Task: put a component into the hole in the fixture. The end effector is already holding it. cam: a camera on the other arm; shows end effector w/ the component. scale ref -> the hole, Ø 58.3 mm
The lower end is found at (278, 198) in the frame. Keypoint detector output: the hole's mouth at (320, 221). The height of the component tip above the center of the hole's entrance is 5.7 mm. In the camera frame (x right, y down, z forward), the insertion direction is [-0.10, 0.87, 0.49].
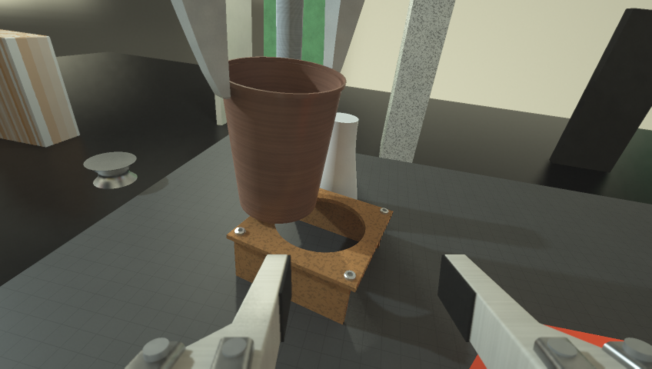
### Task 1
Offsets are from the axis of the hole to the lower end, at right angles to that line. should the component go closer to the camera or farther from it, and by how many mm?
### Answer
closer to the camera, 15.4 mm

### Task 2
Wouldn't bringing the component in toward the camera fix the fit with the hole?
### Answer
Yes

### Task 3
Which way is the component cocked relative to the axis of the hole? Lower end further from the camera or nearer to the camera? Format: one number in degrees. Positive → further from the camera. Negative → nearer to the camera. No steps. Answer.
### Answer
+5.3

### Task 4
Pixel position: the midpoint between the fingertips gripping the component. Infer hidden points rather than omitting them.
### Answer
(283, 91)

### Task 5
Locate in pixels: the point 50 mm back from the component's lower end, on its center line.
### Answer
(281, 129)

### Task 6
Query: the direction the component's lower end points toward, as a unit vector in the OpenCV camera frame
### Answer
[-0.11, 0.81, 0.57]

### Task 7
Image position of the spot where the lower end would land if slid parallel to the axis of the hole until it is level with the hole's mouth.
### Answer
(278, 205)

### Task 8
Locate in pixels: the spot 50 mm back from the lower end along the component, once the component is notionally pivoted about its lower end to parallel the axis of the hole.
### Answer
(281, 126)
